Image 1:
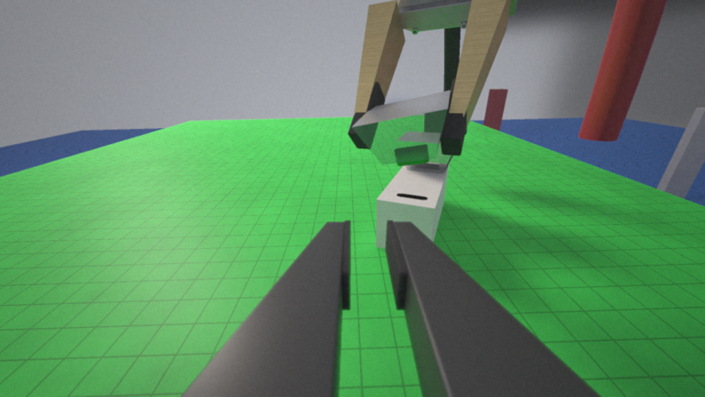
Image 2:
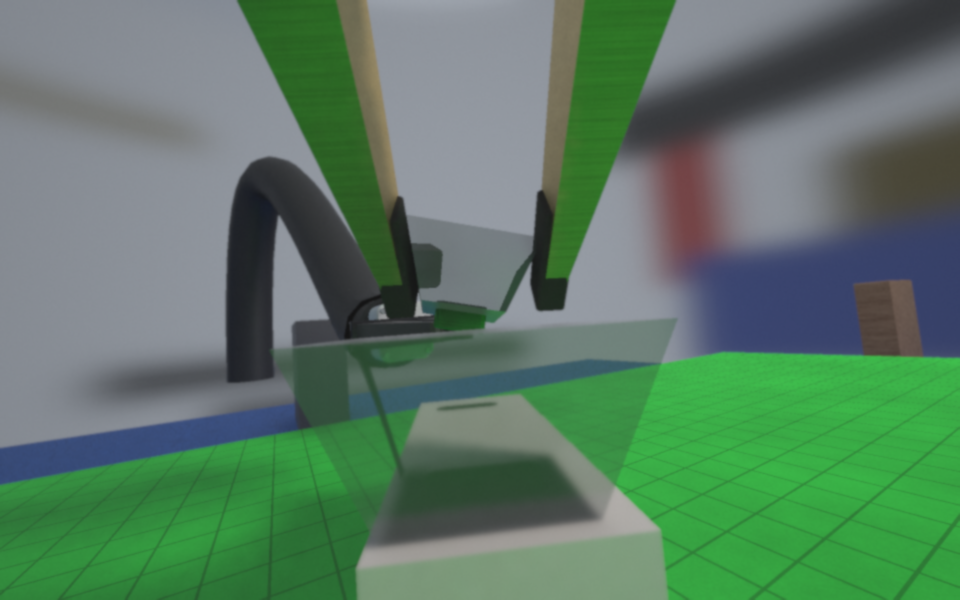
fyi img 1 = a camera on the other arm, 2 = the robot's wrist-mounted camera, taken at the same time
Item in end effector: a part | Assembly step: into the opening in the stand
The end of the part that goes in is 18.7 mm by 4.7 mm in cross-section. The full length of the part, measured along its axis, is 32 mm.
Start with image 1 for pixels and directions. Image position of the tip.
(413, 163)

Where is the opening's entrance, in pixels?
(411, 196)

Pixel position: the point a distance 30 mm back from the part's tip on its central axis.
(403, 111)

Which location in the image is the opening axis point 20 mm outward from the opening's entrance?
(414, 167)

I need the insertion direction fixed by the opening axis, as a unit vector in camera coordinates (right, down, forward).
[0.02, 0.91, 0.42]

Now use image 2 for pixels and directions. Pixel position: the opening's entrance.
(467, 406)

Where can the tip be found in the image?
(458, 330)

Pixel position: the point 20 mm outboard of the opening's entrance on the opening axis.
(462, 345)

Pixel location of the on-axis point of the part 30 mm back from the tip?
(469, 252)

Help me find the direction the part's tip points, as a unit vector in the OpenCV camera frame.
[-0.12, 0.97, -0.23]

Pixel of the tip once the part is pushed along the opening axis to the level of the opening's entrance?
(463, 401)

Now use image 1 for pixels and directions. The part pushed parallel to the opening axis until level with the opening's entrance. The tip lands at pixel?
(410, 202)

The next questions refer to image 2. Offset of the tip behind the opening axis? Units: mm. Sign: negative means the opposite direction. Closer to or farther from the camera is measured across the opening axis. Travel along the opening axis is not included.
9

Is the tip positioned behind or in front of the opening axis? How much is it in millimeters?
behind, 9 mm

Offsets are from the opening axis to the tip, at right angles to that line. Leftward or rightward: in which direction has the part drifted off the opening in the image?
Leftward

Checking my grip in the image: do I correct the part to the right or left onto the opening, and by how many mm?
Right, 1 mm

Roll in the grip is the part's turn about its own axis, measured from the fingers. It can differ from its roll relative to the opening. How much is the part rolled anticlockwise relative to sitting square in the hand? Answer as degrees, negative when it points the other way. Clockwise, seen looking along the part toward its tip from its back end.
8

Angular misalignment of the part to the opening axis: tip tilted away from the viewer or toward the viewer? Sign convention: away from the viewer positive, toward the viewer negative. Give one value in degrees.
-9

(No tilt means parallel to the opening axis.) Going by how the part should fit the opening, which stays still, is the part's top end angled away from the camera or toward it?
The top end is angled 9 degrees away from the camera.

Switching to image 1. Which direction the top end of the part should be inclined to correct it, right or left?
It should be inclined to the right.
